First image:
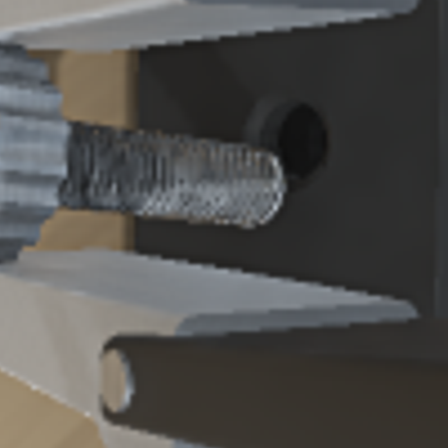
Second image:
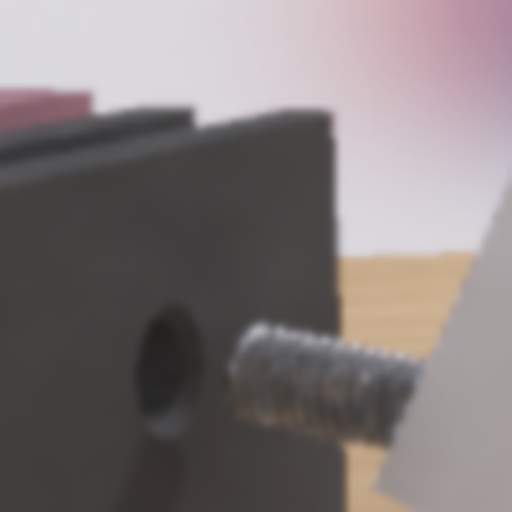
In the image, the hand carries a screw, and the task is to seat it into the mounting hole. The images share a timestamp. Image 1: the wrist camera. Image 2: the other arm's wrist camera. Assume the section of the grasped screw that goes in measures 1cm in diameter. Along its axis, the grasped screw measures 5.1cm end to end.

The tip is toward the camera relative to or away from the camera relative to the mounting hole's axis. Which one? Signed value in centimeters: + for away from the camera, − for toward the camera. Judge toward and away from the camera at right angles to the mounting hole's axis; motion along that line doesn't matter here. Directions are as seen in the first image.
0.1
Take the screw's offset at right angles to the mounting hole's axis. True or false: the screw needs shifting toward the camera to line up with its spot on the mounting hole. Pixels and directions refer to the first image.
True
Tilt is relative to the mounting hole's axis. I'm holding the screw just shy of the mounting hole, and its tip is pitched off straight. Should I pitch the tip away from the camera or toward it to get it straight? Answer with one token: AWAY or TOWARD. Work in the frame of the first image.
AWAY
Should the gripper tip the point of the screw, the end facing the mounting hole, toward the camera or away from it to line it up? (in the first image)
Away from it
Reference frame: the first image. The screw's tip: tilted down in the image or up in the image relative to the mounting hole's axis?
down
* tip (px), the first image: [255, 187]
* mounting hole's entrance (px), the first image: [286, 140]
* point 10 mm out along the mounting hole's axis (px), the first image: [243, 138]
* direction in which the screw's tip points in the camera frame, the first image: [0.78, 0.10, 0.61]
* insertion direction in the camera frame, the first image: [0.70, 0.03, 0.72]
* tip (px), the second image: [251, 372]
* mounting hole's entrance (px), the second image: [170, 371]
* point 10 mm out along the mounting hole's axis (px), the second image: [266, 375]
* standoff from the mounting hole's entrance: 0.5 cm
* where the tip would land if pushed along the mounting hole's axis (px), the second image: [200, 370]
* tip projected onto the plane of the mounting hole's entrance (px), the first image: [278, 186]
